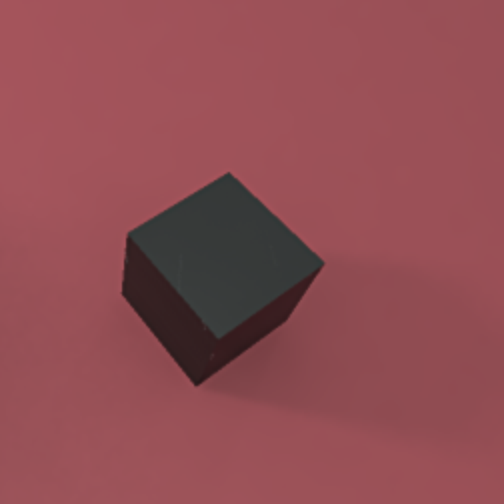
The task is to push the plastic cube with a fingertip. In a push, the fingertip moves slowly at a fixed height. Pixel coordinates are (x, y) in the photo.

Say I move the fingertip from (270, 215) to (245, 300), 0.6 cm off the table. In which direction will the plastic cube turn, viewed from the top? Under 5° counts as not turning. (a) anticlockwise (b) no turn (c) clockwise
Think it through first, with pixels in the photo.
In the photo, it goes mostly down.
The center of mass is at (212, 280). Projected to the push's height, it's at (205, 298).
The push's line passes right of the center of mass.
Pushing down, right of the center of mass, turns it clockwise.
Answer: c
